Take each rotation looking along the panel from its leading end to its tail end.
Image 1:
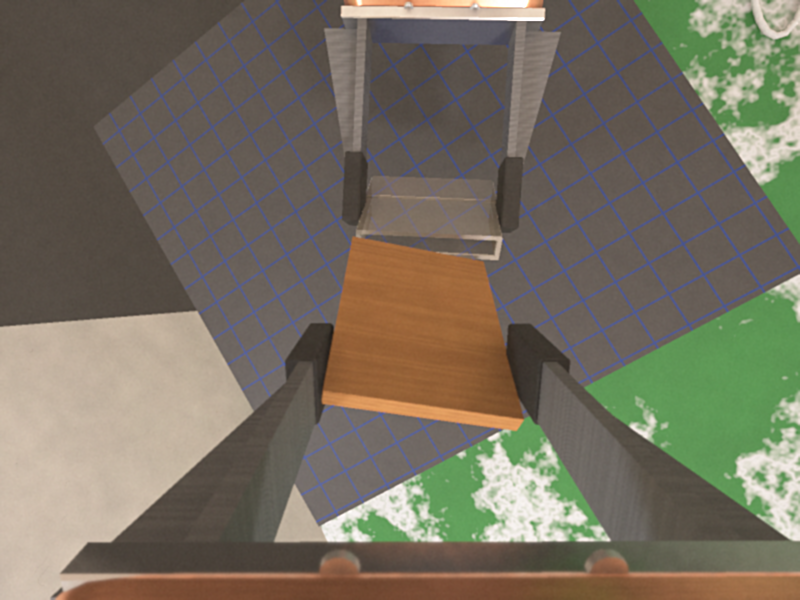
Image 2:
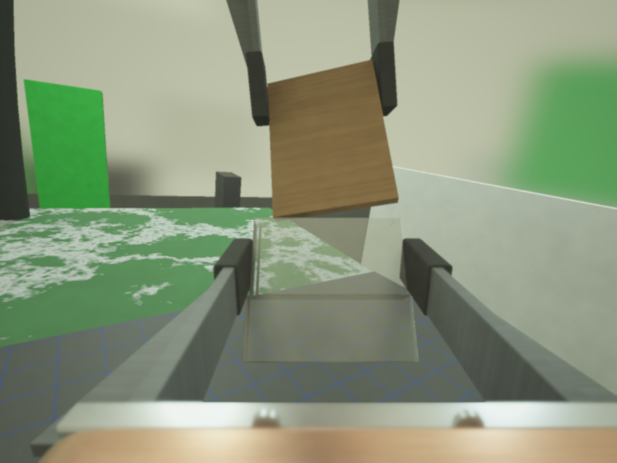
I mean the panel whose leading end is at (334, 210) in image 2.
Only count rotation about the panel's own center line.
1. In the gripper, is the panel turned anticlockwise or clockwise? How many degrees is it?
12° anticlockwise
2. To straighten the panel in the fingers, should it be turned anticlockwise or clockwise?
Clockwise
